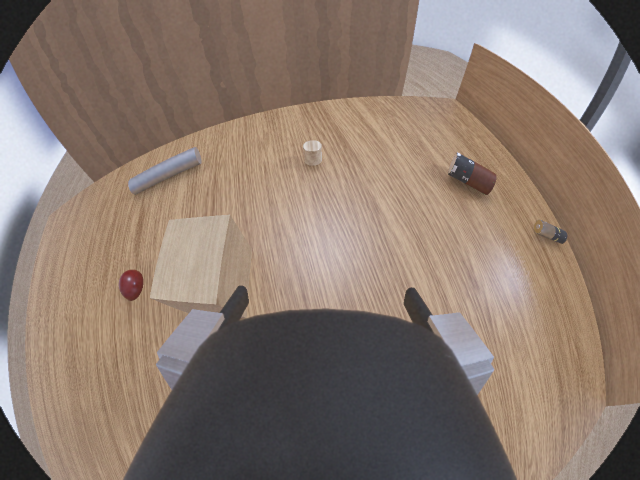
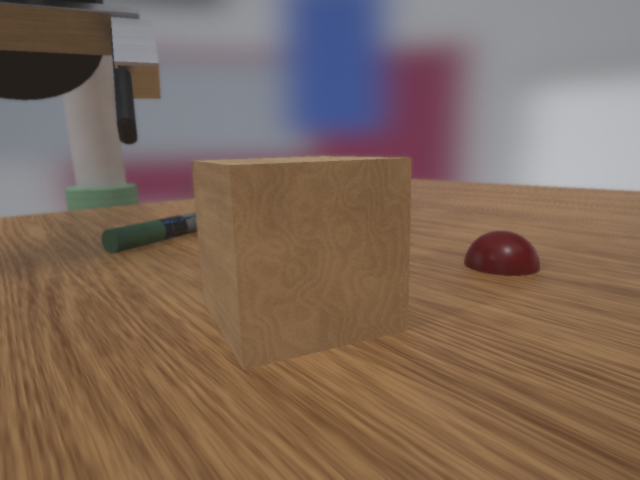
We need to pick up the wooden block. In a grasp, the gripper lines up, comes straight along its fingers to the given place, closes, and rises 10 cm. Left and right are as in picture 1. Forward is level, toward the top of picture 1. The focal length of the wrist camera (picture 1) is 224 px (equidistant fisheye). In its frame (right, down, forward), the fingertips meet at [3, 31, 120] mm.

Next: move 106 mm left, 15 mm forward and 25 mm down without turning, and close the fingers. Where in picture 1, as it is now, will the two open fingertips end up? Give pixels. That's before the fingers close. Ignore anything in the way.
[149, 275] and [237, 283]

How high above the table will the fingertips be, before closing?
47 mm

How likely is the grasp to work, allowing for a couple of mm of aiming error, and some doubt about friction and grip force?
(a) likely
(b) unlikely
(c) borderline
a

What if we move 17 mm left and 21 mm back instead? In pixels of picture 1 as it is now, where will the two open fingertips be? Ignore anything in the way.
[218, 327] and [376, 335]

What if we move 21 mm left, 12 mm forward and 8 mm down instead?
[224, 277] and [363, 281]

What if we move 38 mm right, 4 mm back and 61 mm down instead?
[318, 317] and [422, 314]

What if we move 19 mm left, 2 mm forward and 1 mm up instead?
[219, 289] and [371, 294]

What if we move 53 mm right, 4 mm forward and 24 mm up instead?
[346, 274] and [497, 269]

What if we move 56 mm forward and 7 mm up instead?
[257, 206] and [393, 207]

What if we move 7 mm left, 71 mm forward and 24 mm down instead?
[261, 214] and [371, 214]

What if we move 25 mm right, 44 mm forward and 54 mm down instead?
[302, 259] and [404, 259]
